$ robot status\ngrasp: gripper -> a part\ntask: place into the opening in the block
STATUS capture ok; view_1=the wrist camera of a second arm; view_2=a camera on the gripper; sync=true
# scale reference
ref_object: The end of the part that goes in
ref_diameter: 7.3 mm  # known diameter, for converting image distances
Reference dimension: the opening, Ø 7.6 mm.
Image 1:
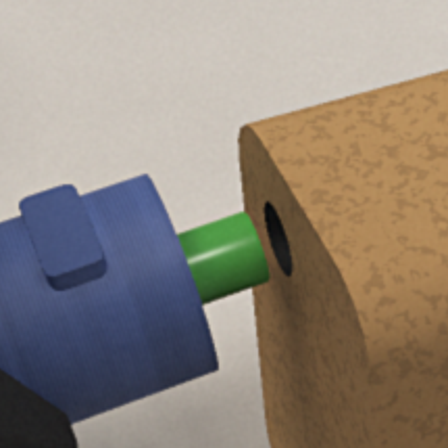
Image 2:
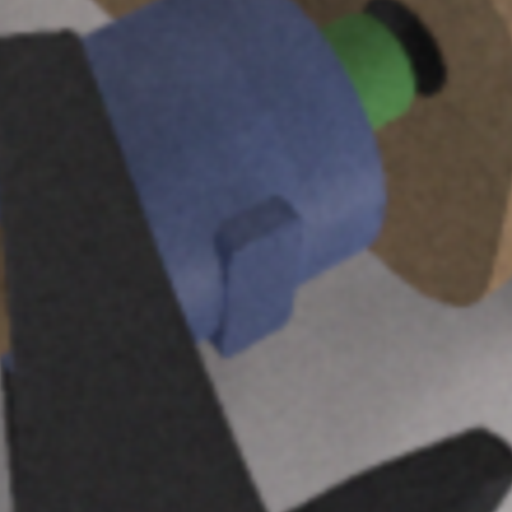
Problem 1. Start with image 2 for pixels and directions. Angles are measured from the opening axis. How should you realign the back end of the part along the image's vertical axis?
Tilt it down
